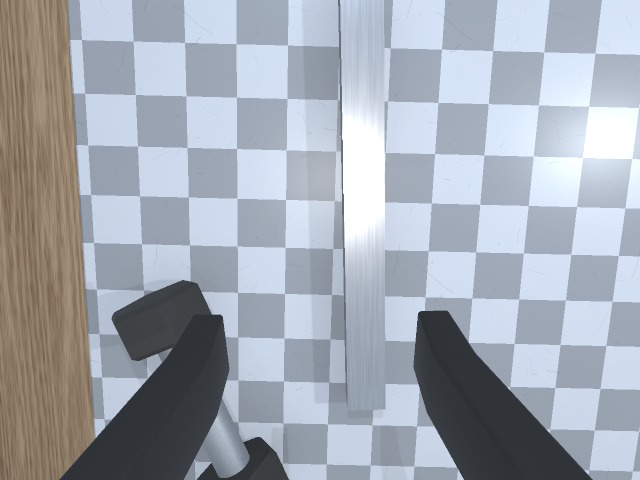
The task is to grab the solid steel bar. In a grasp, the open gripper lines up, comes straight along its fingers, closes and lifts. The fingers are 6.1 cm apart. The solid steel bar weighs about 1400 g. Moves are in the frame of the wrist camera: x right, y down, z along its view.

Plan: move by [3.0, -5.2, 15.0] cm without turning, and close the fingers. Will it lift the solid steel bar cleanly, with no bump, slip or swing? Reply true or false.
true

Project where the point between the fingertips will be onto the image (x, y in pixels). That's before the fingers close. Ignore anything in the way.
[365, 211]
